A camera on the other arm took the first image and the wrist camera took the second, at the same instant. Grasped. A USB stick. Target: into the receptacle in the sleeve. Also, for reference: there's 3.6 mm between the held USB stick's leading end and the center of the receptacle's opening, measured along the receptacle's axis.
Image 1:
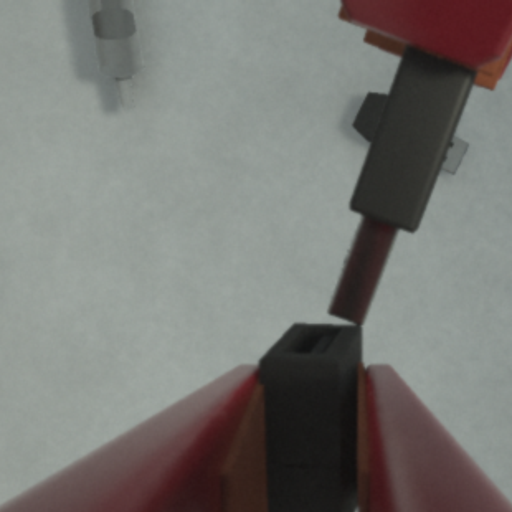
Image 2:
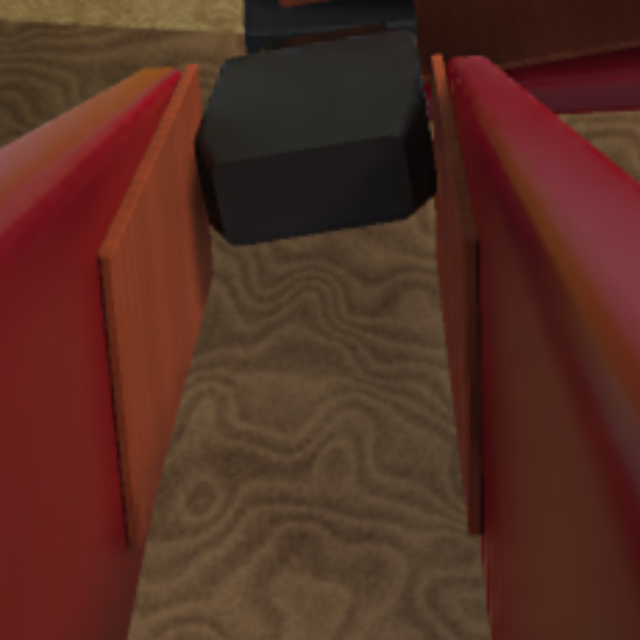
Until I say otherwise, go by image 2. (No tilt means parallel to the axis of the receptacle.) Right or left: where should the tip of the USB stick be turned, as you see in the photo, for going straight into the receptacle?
left
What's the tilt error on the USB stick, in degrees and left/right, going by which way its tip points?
3° right
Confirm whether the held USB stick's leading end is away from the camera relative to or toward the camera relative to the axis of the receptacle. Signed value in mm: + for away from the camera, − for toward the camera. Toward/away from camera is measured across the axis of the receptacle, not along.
-4
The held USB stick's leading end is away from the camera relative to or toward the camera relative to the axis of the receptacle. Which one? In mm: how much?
Toward, 4 mm
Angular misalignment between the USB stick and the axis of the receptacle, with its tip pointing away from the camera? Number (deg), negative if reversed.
20
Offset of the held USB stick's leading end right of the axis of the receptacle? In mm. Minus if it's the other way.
0
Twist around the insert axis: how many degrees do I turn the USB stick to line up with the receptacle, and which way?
7°, clockwise
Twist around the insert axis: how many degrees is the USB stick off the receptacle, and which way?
7°, counterclockwise
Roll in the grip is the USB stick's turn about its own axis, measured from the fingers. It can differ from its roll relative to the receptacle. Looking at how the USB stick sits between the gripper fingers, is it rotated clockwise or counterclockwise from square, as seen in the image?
Counterclockwise
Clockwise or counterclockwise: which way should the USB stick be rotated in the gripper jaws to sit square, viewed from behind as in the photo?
Clockwise
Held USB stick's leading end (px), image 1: (346, 310)
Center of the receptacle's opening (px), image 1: (313, 339)
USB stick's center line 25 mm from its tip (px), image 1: (422, 105)
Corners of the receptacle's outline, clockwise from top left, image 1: (304, 326), (342, 327), (323, 354), (281, 352)
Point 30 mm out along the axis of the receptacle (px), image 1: (307, 78)
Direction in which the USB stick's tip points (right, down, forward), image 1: [-0.34, 0.90, 0.28]
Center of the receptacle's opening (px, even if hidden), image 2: (333, 68)
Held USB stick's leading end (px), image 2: (328, 54)
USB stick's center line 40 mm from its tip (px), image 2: (314, 185)
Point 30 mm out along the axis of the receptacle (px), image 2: (358, 268)
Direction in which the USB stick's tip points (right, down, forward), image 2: [-0.02, -0.31, 0.95]
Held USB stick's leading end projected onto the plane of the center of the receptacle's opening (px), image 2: (325, 33)
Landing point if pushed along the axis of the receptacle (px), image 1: (346, 339)
